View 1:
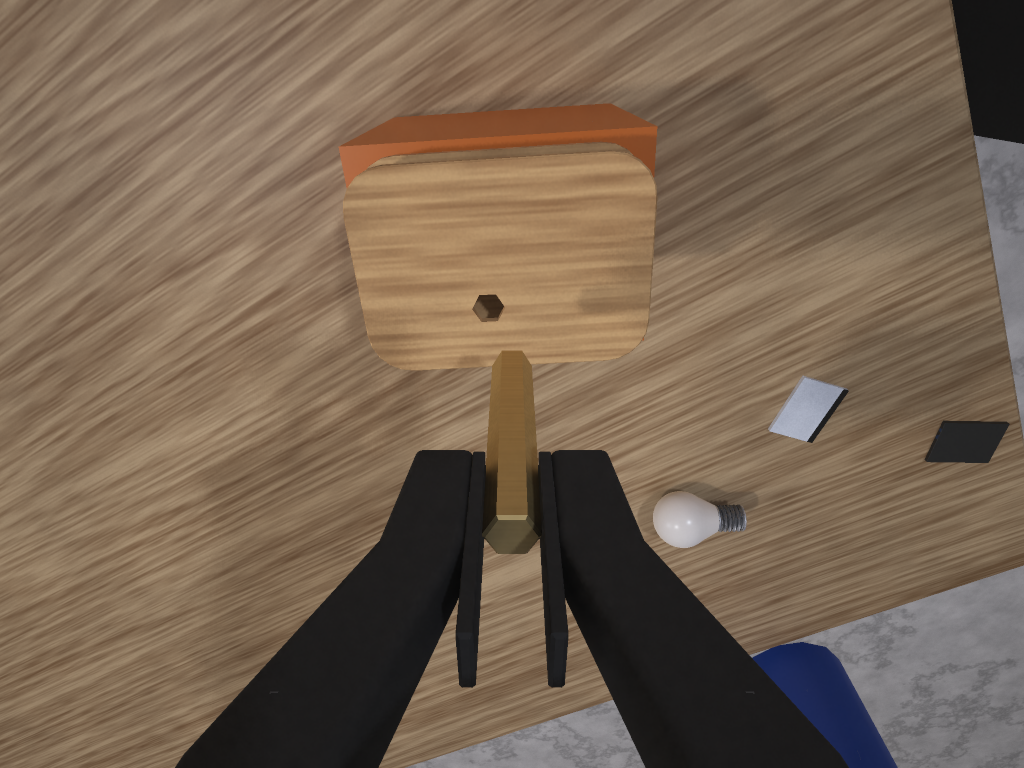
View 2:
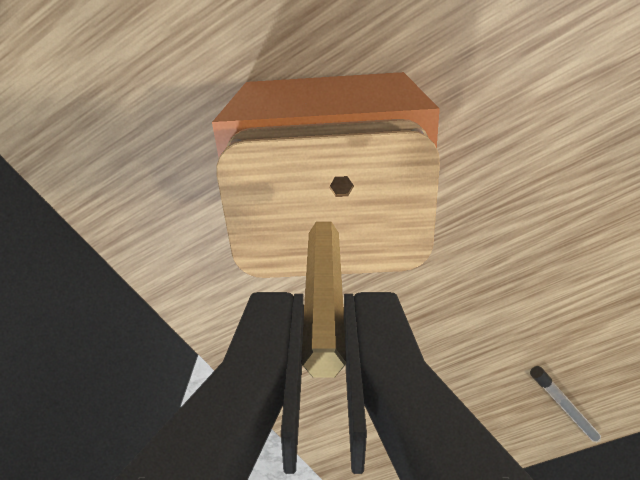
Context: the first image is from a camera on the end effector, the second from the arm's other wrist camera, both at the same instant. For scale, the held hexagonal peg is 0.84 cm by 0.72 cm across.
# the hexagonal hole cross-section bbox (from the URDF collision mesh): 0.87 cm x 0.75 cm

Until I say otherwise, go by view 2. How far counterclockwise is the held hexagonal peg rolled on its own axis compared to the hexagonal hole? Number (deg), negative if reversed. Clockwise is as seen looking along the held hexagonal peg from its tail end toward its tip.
-3
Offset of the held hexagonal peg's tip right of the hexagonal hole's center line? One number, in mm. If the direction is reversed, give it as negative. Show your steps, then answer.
Tip at (323, 232), hexagonal hole at (341, 186)
Gap along the axis ≈ 31.7 mm
Pushed straight in, it lands at (323, 187)
Its miss has a component of 17.8 px left
Scale that way ≈ 2.93 px/mm
Offset = 17.8 / 2.93 = 6.1 mm
So: -6.1
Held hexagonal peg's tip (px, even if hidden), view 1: (511, 364)
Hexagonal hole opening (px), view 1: (488, 308)
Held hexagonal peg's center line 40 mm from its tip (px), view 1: (511, 489)
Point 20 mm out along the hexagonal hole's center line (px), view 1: (485, 341)
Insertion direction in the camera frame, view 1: [0.00, -0.50, 0.87]
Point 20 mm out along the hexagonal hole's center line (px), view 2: (343, 212)
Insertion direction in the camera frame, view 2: [0.00, -0.50, 0.87]
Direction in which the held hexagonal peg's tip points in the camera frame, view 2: [0.00, -0.50, 0.87]
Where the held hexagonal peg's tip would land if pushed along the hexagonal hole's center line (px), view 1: (511, 307)
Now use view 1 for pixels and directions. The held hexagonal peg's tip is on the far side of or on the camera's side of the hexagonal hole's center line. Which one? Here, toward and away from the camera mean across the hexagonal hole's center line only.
Camera's side
